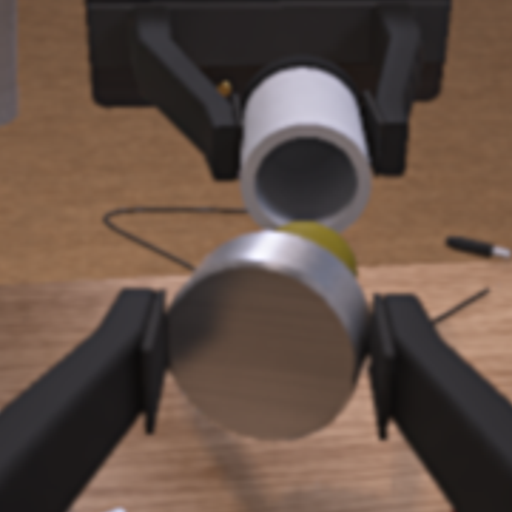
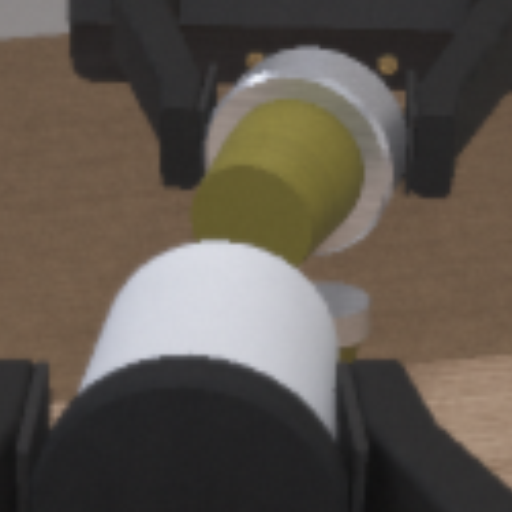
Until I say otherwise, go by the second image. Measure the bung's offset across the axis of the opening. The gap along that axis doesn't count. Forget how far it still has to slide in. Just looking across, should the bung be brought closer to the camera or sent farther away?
farther away

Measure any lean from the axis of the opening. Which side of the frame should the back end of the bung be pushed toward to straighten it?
Left

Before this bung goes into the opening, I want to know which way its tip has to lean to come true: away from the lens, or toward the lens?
Toward the lens

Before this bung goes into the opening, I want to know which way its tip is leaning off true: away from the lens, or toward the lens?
Away from the lens

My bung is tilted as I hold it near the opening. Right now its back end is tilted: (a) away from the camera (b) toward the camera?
b
